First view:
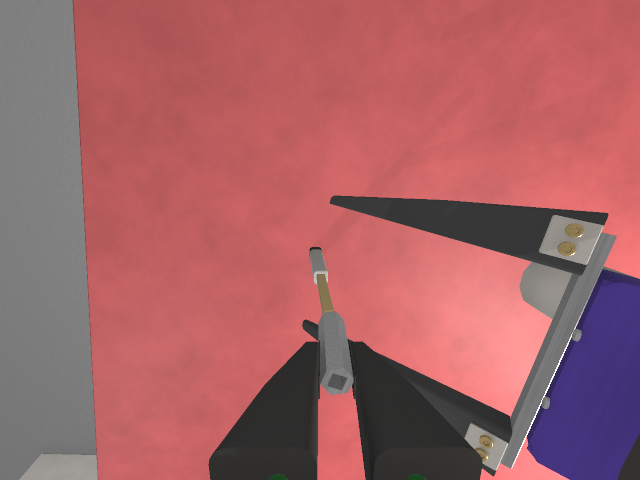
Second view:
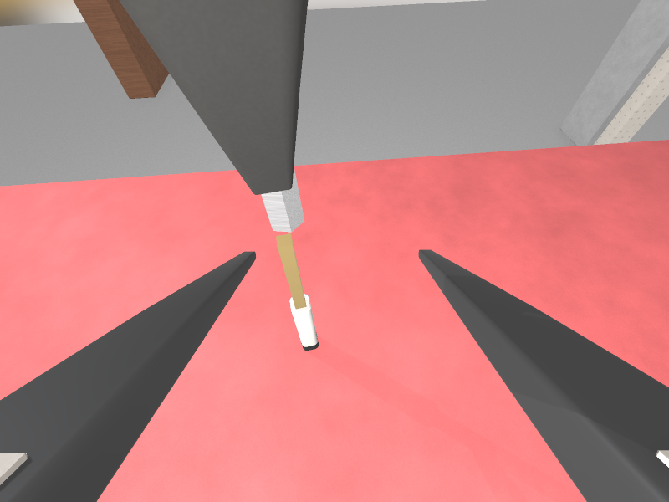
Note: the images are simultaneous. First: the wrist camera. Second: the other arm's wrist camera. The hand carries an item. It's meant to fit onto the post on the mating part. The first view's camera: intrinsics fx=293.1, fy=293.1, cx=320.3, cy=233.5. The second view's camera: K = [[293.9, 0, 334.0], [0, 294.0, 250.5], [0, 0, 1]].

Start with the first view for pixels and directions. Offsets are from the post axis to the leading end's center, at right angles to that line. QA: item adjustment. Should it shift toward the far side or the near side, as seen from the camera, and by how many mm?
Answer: Far side, 2.7 mm

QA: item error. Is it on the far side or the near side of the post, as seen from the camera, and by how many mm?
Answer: Near side, 2.7 mm

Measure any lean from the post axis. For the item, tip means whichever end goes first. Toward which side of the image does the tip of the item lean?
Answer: Right

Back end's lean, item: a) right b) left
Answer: b

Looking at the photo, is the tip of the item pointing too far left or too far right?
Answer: It's pointing too far right.

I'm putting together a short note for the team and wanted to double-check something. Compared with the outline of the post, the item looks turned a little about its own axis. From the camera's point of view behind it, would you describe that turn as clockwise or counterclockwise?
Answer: Clockwise

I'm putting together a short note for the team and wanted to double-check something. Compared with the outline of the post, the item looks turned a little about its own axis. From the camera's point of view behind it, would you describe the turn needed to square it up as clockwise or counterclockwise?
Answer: Counterclockwise
